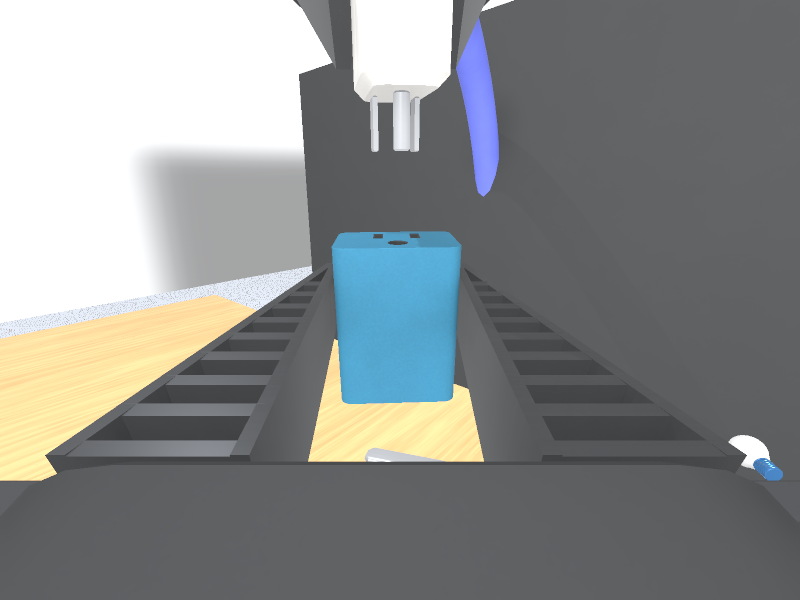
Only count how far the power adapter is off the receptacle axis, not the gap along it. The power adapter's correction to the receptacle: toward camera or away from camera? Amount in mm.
Away from camera, 2.7 mm.
